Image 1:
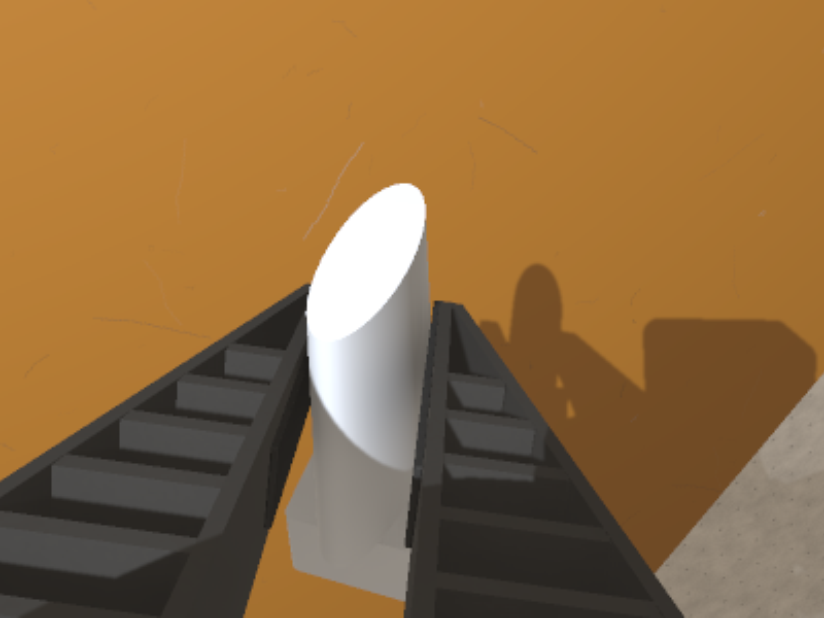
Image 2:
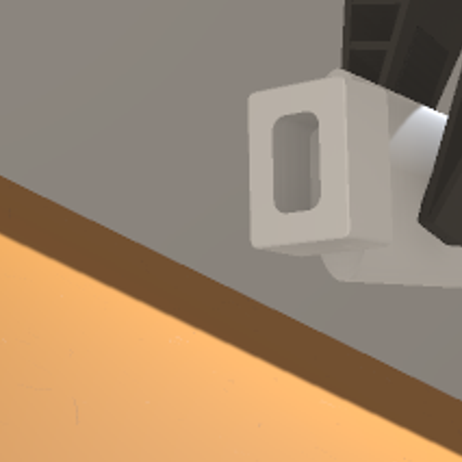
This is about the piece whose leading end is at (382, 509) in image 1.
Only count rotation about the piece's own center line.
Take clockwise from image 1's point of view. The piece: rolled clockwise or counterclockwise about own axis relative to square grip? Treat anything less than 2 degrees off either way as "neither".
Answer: clockwise

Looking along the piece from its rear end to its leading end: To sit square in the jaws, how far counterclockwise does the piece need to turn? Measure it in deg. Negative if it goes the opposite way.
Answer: 12

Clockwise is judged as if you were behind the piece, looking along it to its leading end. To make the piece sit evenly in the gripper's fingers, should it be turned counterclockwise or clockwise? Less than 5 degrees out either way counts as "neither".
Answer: counterclockwise
